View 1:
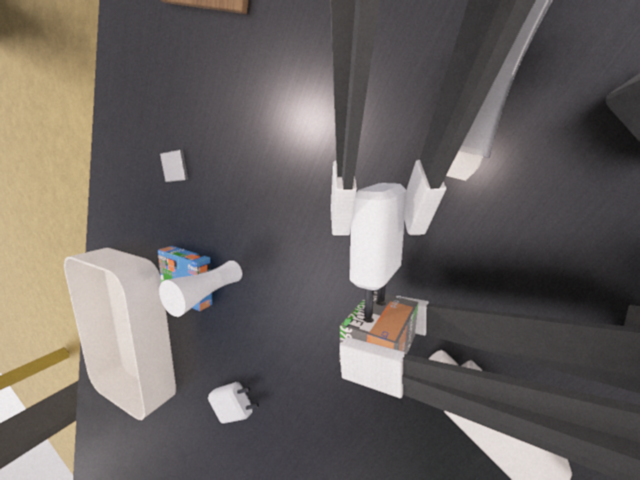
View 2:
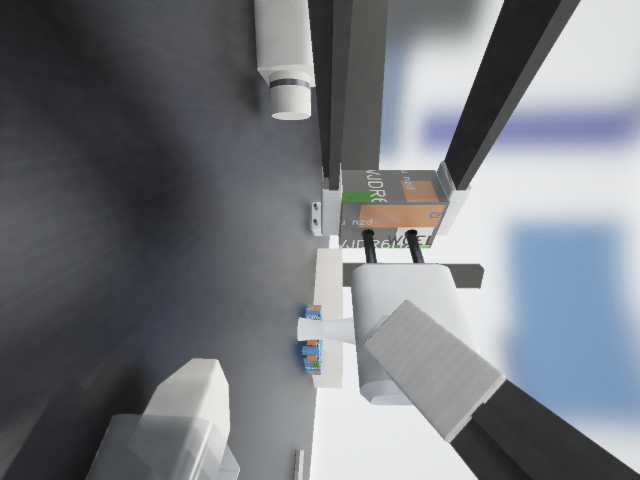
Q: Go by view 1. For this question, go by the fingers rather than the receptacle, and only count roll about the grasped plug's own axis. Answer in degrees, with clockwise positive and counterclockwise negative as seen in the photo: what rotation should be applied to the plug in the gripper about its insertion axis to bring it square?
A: -31.6°
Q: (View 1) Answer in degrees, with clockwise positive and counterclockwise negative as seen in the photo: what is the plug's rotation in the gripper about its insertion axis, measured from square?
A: +31.6°
